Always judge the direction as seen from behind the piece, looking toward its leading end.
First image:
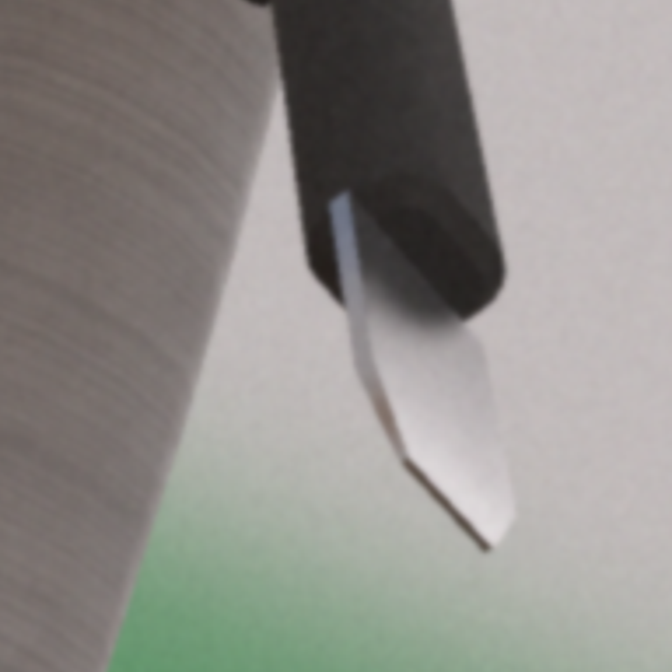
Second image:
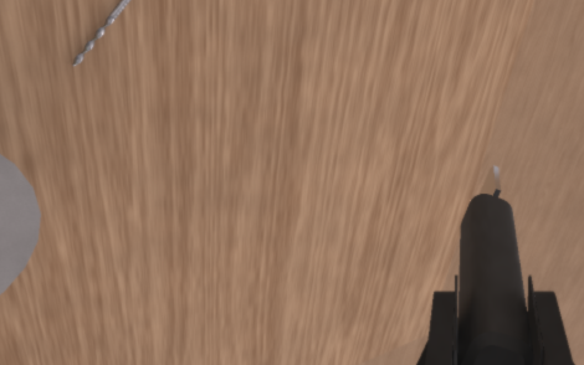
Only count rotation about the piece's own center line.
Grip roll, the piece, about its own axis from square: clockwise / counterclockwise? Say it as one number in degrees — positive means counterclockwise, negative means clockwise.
-21

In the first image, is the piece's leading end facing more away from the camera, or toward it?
Toward
